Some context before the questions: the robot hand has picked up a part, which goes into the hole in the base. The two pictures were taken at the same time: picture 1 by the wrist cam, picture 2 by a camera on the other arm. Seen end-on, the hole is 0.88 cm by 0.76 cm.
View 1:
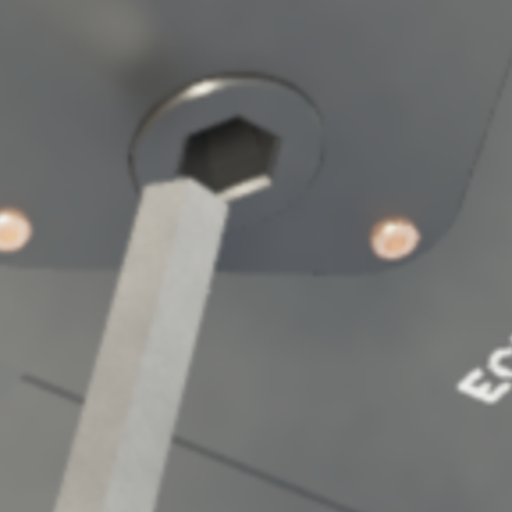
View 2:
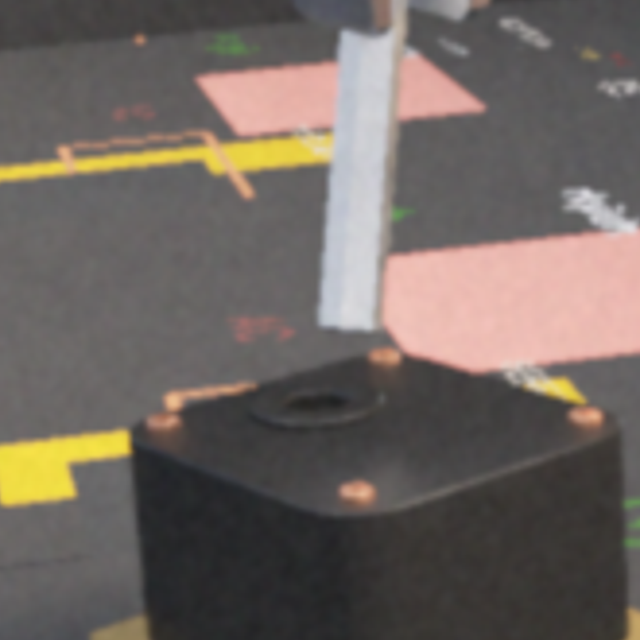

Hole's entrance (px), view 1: [228, 159]
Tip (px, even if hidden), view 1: [184, 206]
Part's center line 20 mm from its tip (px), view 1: [135, 393]
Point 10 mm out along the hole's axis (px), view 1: [246, 235]
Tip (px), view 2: [350, 332]
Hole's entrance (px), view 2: [316, 399]
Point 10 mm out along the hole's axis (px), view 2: [311, 323]
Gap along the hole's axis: 7.8 mm
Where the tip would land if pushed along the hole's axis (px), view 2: [354, 391]
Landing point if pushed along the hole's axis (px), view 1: [171, 148]
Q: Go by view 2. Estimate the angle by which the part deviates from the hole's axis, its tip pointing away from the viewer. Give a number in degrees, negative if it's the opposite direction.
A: -18.2
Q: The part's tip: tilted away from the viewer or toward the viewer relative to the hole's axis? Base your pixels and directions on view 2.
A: Toward
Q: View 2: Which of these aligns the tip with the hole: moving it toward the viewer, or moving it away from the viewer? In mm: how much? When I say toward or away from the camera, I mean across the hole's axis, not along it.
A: Toward, 2.2 mm
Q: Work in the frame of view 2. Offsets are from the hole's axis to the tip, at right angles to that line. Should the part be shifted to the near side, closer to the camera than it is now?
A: Yes
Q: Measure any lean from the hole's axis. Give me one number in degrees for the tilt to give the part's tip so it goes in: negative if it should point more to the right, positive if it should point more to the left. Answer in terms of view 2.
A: -8.3°
